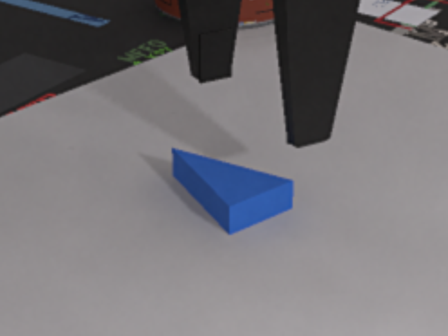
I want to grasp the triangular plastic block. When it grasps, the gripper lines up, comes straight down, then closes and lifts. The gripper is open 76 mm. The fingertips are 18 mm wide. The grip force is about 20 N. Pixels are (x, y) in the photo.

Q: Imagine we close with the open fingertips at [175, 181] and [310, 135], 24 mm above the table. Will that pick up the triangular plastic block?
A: No
